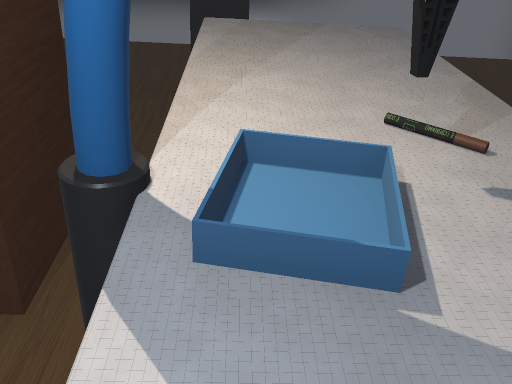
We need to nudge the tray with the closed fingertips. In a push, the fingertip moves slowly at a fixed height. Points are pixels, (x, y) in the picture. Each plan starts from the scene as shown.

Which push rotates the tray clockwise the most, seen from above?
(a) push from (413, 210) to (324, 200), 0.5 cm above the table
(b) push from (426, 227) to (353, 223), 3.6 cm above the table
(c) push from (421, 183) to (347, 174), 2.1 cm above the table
(b)
